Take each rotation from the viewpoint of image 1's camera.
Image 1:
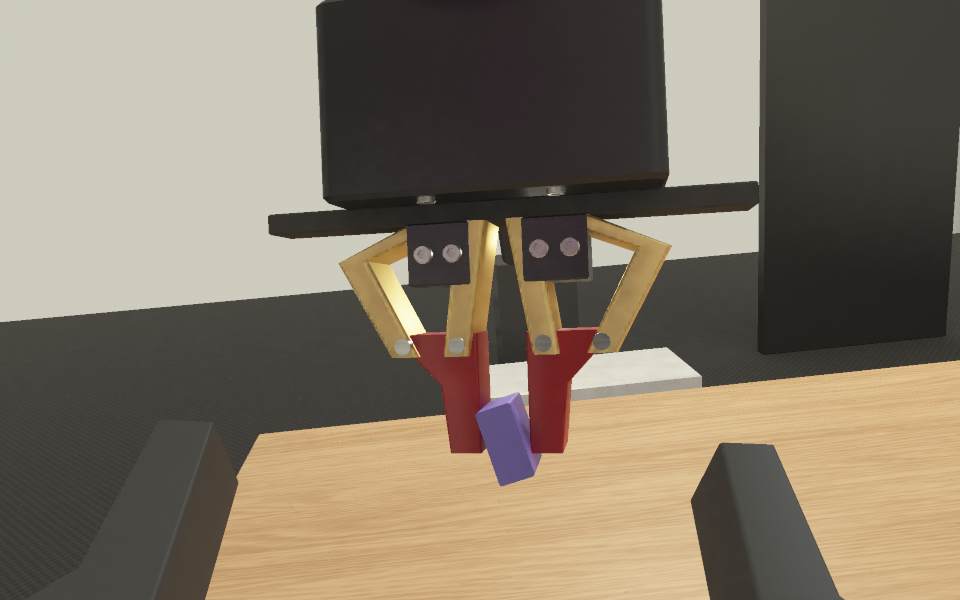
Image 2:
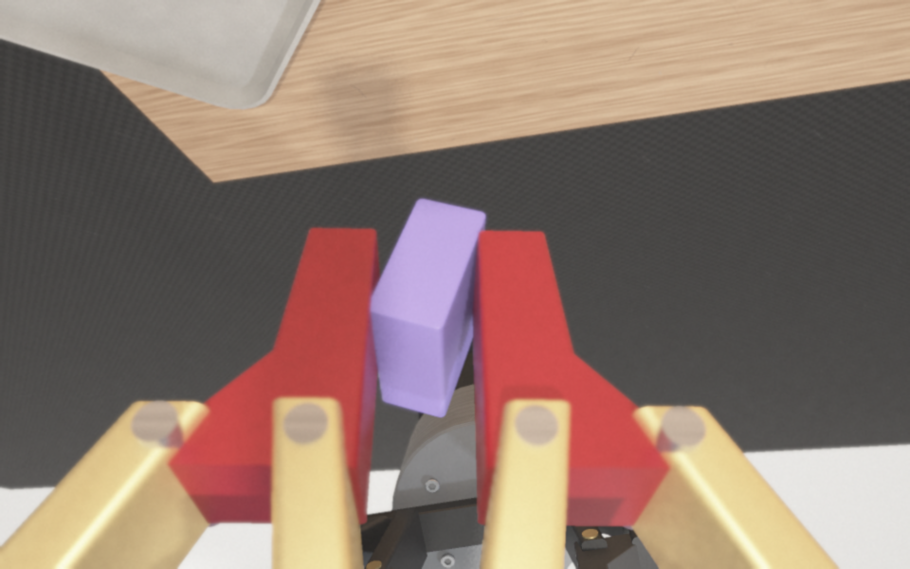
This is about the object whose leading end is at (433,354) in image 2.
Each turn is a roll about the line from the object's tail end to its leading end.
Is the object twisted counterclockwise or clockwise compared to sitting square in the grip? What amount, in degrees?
17.4 degrees counterclockwise
